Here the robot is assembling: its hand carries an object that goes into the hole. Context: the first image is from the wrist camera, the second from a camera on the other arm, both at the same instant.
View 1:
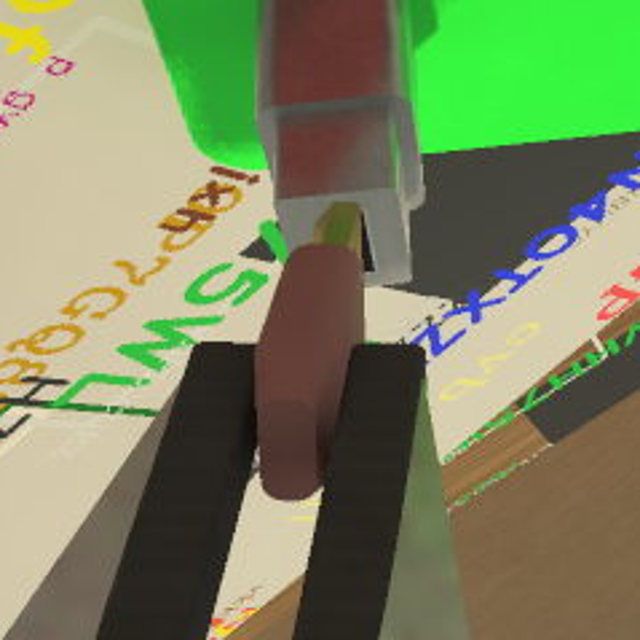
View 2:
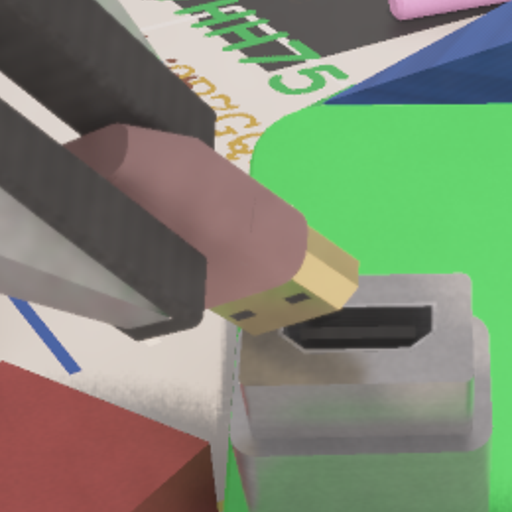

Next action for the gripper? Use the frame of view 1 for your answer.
Tilt the object's back end 9.5 deg right and 31.0 deg away from the camera, pivoting on its tip. Turn it 2.0 deg counterclockwise, as seen from its back end. Shift the object 0.6 mm right and 5.3 mm away from the camera. Then guide it straight in.
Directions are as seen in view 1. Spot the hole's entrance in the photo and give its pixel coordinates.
x=346, y=243
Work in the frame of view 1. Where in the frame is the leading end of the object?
x=340, y=260
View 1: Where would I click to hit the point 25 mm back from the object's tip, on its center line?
x=296, y=419
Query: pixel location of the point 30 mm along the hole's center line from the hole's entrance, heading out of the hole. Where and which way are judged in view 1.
x=353, y=531
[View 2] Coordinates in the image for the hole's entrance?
x=357, y=327
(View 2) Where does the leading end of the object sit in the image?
x=298, y=302
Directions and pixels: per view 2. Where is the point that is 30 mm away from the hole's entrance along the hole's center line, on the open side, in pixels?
x=339, y=120
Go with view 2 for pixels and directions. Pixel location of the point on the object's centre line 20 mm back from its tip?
x=155, y=212
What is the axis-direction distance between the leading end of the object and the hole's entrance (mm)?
4.6 mm
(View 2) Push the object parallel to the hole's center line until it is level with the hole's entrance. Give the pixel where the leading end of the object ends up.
x=302, y=329
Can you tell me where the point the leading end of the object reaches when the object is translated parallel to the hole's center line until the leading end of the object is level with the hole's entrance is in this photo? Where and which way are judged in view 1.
x=339, y=220
